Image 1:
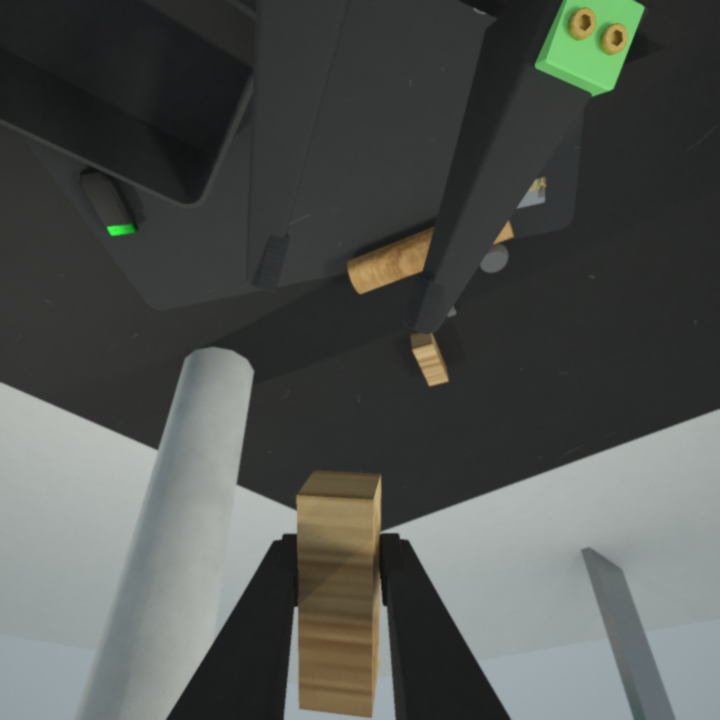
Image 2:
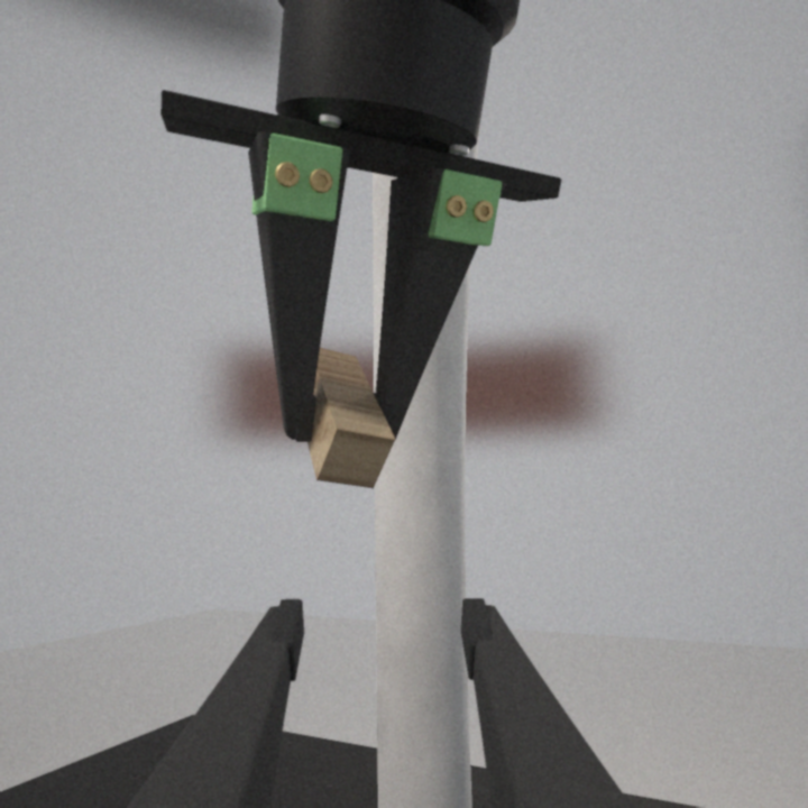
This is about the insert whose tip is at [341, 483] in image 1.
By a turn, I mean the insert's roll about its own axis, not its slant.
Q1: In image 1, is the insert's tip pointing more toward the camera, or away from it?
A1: toward

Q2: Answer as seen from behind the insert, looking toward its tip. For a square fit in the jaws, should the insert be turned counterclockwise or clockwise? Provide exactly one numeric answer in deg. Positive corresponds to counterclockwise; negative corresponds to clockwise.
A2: -10

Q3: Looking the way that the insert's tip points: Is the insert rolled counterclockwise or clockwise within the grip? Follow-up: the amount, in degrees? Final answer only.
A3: counterclockwise, 10°

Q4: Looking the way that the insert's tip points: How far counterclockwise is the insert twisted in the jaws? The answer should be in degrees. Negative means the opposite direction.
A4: 10

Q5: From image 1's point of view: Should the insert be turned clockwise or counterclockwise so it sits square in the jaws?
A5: counterclockwise
